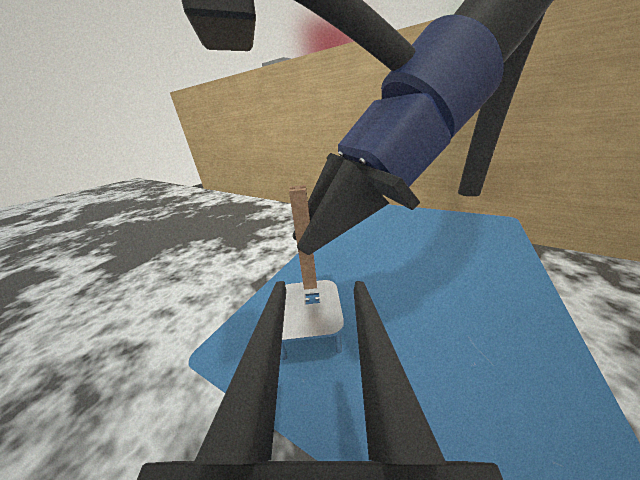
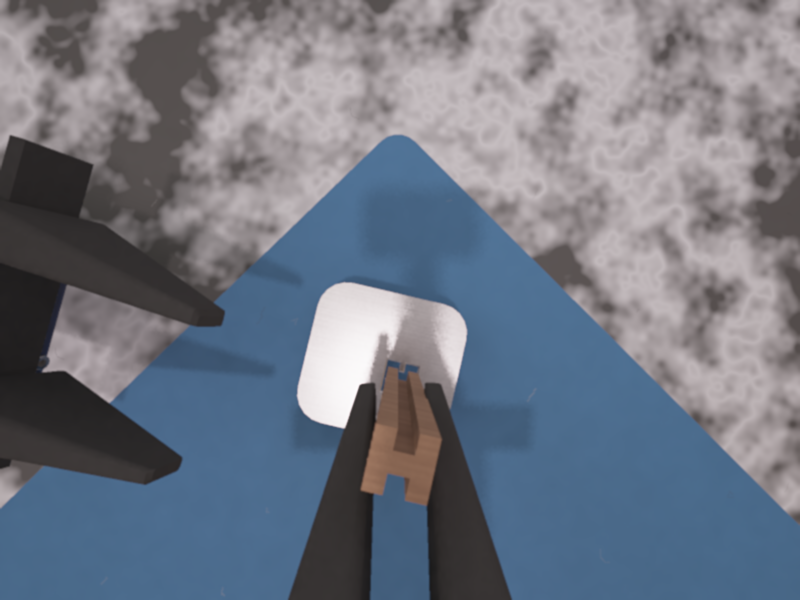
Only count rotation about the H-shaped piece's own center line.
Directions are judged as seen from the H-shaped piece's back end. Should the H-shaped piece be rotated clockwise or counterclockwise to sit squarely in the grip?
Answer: Counterclockwise

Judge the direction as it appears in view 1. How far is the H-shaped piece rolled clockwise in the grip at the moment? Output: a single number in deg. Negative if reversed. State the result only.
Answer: 13

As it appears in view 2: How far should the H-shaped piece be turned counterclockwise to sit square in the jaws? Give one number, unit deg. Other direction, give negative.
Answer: 13

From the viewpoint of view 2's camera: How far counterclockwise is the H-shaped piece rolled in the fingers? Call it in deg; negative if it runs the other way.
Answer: -13
